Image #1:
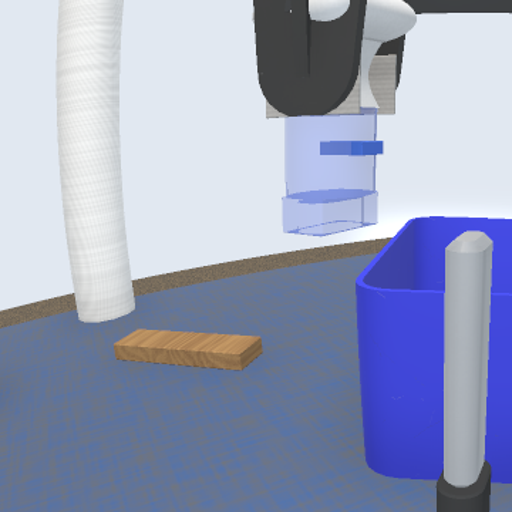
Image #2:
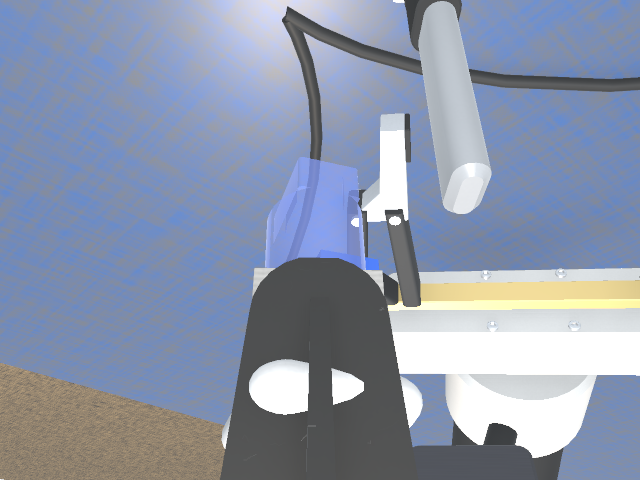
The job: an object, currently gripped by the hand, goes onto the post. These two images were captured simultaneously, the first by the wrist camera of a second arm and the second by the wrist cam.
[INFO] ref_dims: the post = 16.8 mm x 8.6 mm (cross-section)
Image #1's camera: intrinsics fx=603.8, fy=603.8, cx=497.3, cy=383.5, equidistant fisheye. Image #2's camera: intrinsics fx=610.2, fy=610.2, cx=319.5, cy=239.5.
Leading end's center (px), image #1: (331, 227)
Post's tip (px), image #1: (470, 235)
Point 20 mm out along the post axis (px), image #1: (473, 145)
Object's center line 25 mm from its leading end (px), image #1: (331, 121)
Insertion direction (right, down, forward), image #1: [-0.04, 0.91, 0.42]
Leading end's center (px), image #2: (313, 193)
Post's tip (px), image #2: (467, 196)
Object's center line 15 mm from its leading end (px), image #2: (314, 250)
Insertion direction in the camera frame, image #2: [0.00, -0.81, 0.58]
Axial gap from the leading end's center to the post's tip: 0 mm
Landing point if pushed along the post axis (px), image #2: (314, 192)
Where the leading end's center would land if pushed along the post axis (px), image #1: (331, 229)
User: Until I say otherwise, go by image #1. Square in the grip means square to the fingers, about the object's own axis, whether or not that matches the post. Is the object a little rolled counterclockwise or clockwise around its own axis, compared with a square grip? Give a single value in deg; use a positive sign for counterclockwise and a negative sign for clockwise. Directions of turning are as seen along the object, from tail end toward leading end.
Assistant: -15
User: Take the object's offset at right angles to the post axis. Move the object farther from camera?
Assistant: No
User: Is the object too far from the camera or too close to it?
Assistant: Too far from the camera, by 11 mm.
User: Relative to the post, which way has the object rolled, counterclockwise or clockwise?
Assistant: Clockwise
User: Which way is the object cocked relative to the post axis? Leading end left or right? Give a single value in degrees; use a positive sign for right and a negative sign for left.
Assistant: -1
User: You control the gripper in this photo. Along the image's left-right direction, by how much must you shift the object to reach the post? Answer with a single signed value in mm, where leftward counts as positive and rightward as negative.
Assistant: -32 mm
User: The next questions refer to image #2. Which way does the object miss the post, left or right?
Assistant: left
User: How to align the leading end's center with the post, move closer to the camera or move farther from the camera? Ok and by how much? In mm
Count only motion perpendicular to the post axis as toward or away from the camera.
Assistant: Farther, 6 mm
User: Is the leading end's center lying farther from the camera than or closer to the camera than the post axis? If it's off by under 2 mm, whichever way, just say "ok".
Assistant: Closer
